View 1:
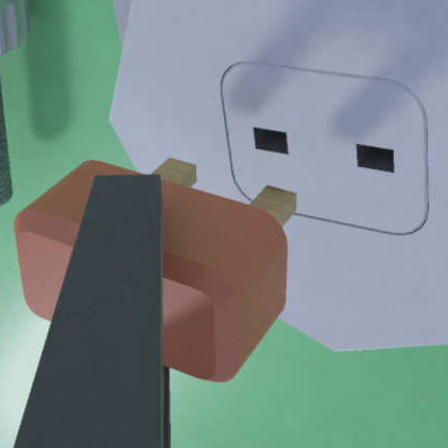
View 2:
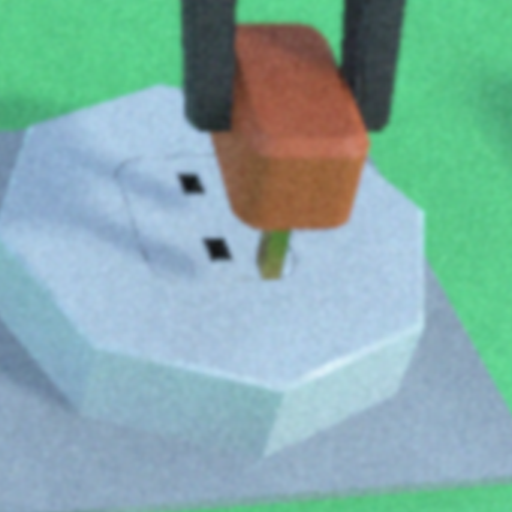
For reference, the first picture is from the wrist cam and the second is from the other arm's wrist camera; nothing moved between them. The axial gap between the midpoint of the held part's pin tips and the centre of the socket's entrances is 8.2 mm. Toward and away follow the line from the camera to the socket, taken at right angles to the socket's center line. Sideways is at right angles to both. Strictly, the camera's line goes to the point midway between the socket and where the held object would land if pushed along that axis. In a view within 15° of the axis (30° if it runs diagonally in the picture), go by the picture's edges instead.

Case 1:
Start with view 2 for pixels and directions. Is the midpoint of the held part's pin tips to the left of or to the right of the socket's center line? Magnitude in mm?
12.2 mm right

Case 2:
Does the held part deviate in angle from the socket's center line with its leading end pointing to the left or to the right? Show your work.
Leading end at x=256, y=235
30 mm back along its center line: x=281, y=125
If it were straight, that would be at x=288, y=126
The difference has a component of 6.9 px to the left
At about 5.04 px/mm, that's 6.9 / 5.04 = 1.4 mm
Its back end leans asin(1.4 / 30) = 3° that way, so its leading end points to the right
=> Right

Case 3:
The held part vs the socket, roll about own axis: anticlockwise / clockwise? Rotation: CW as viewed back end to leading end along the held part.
Clockwise

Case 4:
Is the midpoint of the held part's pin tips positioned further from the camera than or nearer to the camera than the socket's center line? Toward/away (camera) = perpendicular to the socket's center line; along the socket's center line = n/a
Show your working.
View 2: leading end at x=256, y=235, socket at x=204, y=215
View 1: leading end at x=232, y=182, socket at x=321, y=149
Let g be the gap along the axis, d the offset away from view 2's camera, and s the offset to the right in view 2
s ≈ 12.2 mm
In view 2 it looks -1.5 mm out along the axis: 0.77 g + 0.64 d - 0.02 s = -1.5
In view 1 it looks -9.4 mm across the axis (right is positive): 0.98 d + 0.19 s = -9.4
Solving: g = 8.3 mm, d = -12.0 mm
=> Nearer
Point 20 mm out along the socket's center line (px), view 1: x=275, y=204
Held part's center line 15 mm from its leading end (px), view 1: x=194, y=220
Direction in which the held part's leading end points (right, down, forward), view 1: [0.47, -0.45, 0.76]
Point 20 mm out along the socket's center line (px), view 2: x=221, y=146
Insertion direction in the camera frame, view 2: [-0.10, 0.76, 0.64]
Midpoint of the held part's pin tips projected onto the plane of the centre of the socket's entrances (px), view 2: x=248, y=263
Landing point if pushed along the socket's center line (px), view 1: x=251, y=161
